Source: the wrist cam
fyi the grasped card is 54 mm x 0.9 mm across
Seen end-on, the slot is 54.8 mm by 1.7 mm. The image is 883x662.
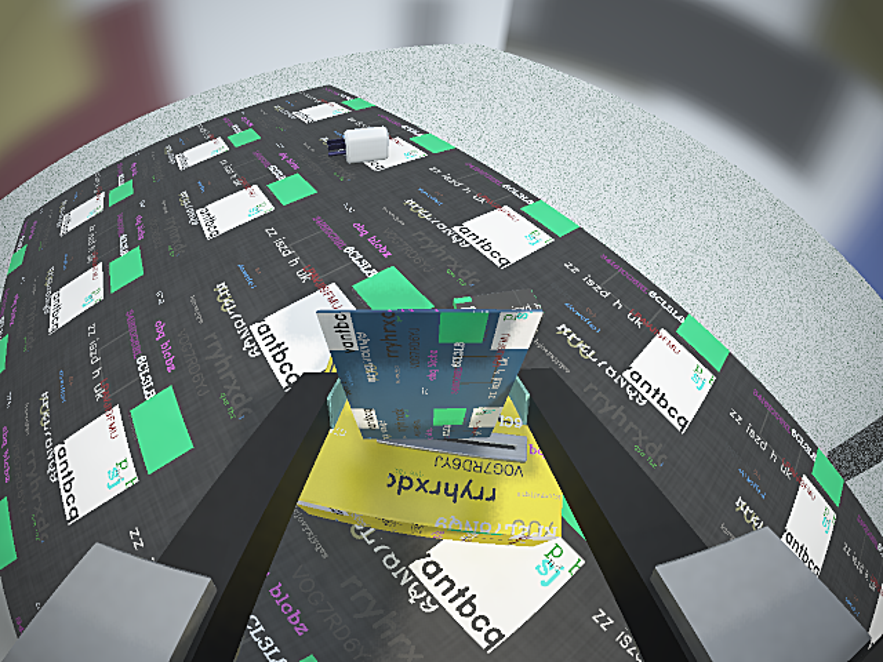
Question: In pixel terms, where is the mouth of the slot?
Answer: (453, 439)
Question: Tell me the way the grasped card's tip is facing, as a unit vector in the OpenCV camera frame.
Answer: [-0.04, 0.59, 0.81]
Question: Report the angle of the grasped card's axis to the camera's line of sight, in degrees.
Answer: 20
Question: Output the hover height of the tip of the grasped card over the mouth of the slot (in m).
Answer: 0.001
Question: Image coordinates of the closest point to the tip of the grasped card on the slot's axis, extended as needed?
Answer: (454, 438)
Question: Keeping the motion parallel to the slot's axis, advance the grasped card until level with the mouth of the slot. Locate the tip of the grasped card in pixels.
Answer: (426, 439)
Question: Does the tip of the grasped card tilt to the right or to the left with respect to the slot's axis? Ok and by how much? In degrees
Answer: 2° right
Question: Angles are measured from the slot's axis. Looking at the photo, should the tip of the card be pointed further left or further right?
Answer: It should be pointed further left.
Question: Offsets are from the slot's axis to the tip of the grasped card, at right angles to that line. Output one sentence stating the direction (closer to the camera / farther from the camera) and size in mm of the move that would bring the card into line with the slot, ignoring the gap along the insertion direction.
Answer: Move it 3 mm farther from the camera.
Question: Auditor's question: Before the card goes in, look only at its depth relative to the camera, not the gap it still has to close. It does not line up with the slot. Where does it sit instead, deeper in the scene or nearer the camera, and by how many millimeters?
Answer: Nearer the camera, 3 mm
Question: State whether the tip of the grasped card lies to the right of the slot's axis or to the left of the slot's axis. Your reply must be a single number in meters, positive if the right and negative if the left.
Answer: -0.012
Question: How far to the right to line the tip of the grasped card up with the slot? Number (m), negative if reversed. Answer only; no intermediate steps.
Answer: +0.012
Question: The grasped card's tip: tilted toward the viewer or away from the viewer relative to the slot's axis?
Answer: away
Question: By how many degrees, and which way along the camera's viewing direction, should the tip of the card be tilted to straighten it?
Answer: 2° toward the camera
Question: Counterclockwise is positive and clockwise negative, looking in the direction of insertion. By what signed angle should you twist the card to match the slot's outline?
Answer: -9°
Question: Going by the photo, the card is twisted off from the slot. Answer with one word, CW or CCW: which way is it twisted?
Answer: CCW
